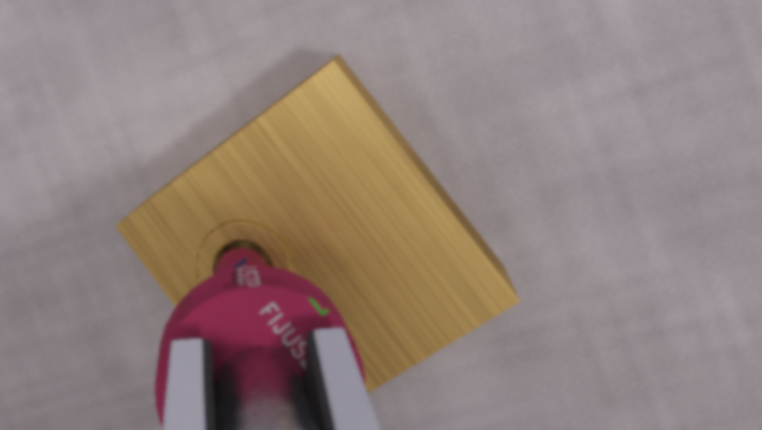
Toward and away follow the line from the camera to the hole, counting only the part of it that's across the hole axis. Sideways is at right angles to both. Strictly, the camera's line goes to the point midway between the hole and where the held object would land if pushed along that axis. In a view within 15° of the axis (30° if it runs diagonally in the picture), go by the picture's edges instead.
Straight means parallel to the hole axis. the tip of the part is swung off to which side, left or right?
left
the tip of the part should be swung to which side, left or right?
right
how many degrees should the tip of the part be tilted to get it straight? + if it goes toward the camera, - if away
+8°
